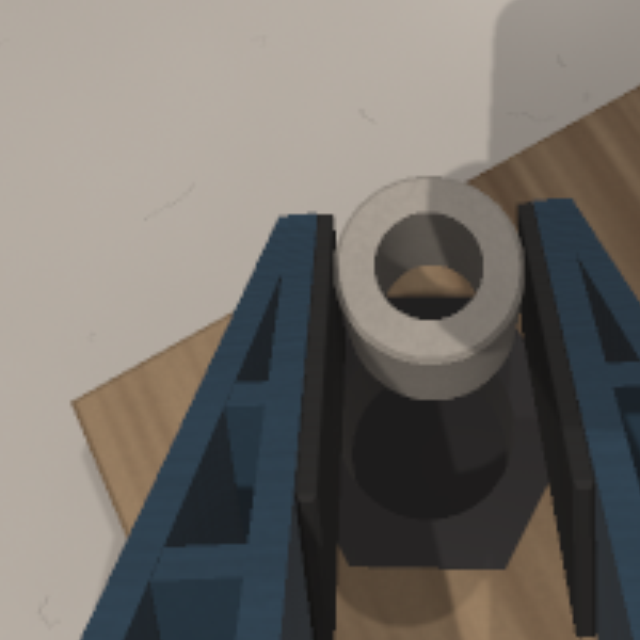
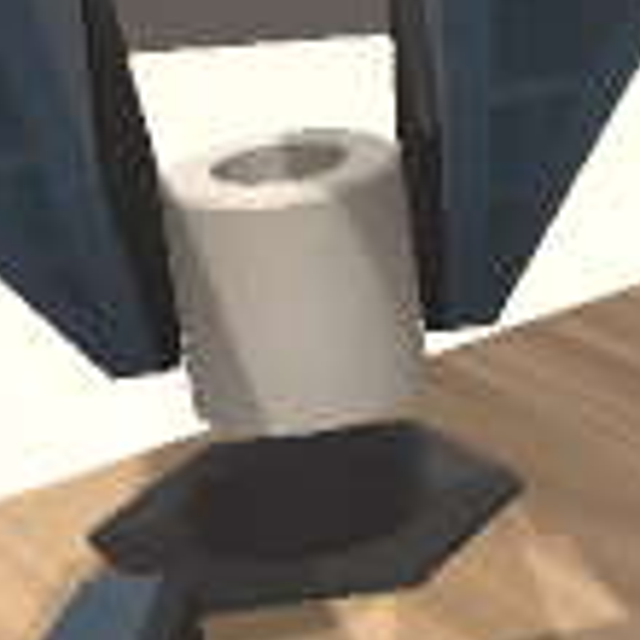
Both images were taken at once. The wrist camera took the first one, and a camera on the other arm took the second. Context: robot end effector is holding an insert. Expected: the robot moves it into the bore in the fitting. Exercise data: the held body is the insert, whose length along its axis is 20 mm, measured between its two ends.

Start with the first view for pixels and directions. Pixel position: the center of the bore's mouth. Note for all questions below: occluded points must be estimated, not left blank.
[425, 424]
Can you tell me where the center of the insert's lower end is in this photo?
[431, 312]
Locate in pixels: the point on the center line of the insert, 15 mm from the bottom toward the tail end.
[429, 277]
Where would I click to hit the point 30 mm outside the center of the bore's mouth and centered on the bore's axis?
[419, 371]
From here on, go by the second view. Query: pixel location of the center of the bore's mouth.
[305, 504]
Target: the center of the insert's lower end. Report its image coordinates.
[310, 386]
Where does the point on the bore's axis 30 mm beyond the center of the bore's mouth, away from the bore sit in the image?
[254, 148]
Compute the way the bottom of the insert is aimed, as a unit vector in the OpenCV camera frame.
[0.10, 0.96, 0.27]
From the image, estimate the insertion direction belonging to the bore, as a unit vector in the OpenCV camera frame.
[0.10, 0.96, 0.27]
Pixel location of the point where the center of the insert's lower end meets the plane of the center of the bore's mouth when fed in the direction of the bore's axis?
[319, 445]
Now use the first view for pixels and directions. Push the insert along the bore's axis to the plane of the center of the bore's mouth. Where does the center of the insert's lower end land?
[432, 323]
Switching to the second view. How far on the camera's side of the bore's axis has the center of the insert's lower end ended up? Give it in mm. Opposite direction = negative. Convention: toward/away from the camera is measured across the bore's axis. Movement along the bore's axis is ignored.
-12
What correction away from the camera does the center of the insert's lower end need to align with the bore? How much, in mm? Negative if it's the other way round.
-12
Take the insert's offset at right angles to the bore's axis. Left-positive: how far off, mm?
-2 mm
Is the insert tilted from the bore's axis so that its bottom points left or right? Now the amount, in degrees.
0°
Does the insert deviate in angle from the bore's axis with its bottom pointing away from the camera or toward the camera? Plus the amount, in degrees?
0°
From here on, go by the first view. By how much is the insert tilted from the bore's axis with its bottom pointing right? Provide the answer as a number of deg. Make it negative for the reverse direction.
0
